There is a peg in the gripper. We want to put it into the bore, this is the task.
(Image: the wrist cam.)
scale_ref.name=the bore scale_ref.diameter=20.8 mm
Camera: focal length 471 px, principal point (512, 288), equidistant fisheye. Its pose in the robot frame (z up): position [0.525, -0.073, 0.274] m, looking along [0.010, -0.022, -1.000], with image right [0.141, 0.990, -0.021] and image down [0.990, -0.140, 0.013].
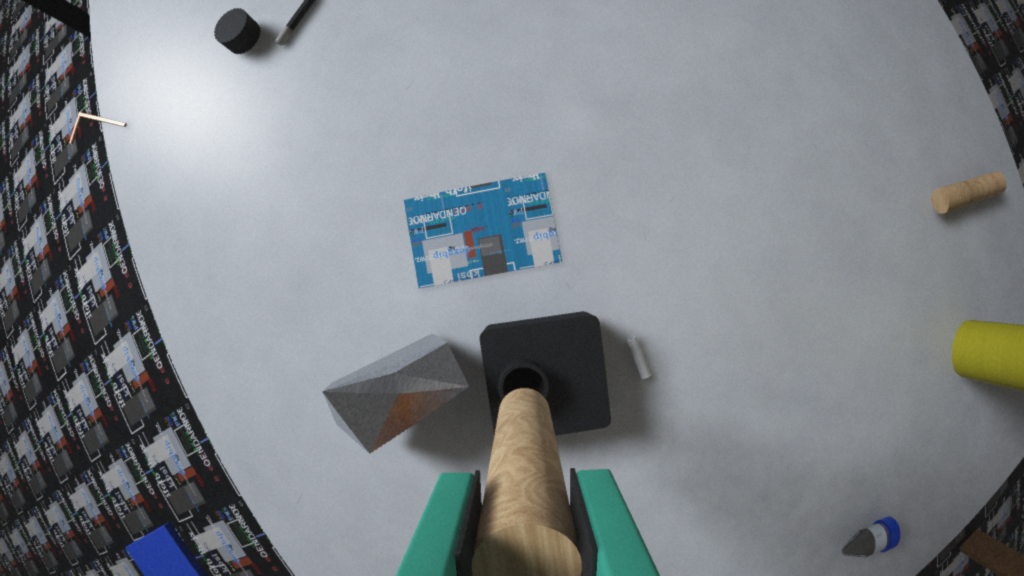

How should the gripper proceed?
It's lined up and straight, so guide it straight in.

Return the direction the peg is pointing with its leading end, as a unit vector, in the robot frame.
[0.00, 0.00, -1.00]

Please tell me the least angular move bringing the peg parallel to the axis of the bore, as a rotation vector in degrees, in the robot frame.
[0, 0, 0]

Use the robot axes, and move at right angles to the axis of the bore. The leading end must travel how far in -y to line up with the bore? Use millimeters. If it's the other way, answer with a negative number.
0.1

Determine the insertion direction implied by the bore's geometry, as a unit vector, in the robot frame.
[0.00, 0.00, -1.00]
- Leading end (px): (524, 412)
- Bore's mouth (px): (523, 387)
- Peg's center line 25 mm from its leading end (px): (524, 432)
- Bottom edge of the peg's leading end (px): (524, 436)
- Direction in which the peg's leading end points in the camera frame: [0.02, -0.01, 1.00]

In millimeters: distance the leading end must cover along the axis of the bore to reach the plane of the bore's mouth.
Hard to tell when looking along the axis: about 35 to 60 mm. A look from the side would settle it.
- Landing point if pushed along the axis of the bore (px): (523, 387)
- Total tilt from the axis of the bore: 0 deg
